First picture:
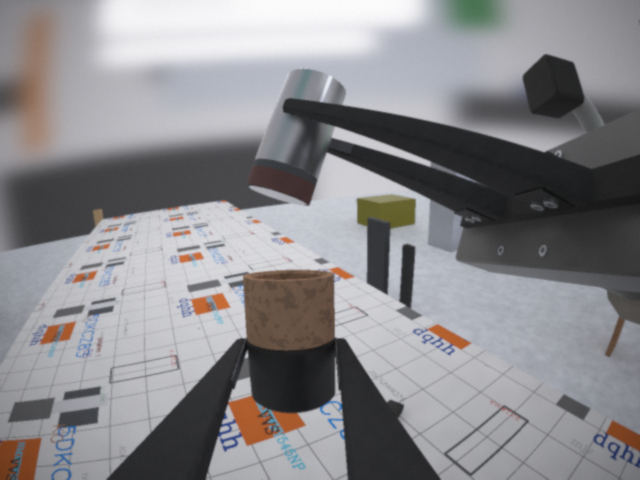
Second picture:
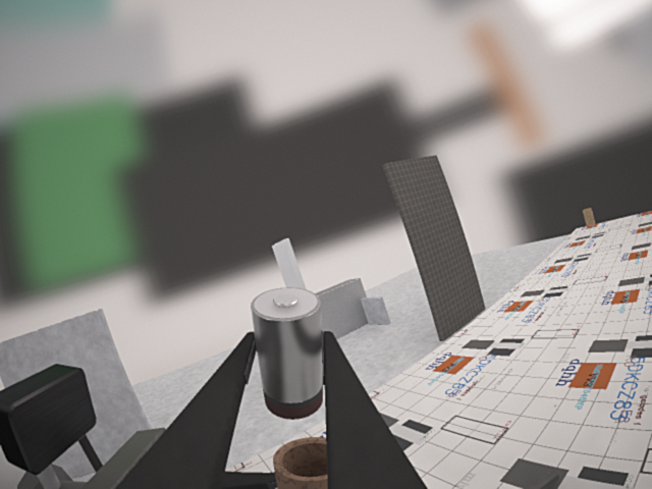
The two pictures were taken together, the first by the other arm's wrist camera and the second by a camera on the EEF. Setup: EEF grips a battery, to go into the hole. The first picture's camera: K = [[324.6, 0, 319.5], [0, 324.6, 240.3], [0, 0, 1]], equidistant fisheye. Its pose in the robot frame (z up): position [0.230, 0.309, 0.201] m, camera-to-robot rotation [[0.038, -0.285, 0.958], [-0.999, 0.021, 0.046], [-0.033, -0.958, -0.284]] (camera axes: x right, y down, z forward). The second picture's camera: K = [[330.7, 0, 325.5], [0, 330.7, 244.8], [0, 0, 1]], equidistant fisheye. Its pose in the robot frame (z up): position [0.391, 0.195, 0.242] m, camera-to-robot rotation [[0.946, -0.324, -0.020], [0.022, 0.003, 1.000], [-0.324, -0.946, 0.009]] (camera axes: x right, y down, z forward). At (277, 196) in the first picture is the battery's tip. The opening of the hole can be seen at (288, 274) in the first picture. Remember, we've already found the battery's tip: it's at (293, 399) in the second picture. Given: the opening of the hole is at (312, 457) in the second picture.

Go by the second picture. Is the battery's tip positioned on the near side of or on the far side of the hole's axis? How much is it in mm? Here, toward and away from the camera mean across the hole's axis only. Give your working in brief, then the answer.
The second picture: leading end at (293, 399), hole at (312, 457)
The first picture: leading end at (277, 196), hole at (288, 274)
Let g be the gap along the axis, d the offset away from the second picture's camera, and s the offset to the right in the second picture
s ≈ -5.5 mm
In the second picture it looks 27.1 mm out along the axis: 0.81 g + 0.59 d + 0.01 s = 27.1
In the first picture it looks -3.5 mm across the axis (right is positive): -1.0 d + 0.01 s = -3.5
Solving: g = 31.0 mm, d = 3.4 mm
Answer: 3.4 mm to the far side
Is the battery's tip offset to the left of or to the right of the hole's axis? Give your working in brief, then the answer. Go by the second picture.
Leading end at (293, 399), hole at (312, 457)
Gap along the axis ≈ 31.1 mm
Pushed straight in, it lands at (300, 454)
Its miss has a component of 11.7 px left
Scale that way ≈ 2.11 px/mm
Offset = 11.7 / 2.11 = 5.5 mm
Answer: left
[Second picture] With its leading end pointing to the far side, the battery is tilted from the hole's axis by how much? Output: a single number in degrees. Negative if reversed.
19
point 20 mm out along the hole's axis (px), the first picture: (287, 225)
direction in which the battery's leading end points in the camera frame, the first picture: [-0.30, 0.95, -0.02]
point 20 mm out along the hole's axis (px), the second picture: (308, 422)
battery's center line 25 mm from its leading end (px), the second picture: (289, 355)
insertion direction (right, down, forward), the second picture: [0.06, 1.00, 0.00]
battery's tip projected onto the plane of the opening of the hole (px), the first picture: (279, 276)
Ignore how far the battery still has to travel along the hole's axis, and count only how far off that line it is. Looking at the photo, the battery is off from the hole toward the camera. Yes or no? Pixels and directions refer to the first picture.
Yes
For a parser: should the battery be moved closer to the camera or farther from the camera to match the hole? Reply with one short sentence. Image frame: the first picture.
It should be moved farther from the camera.
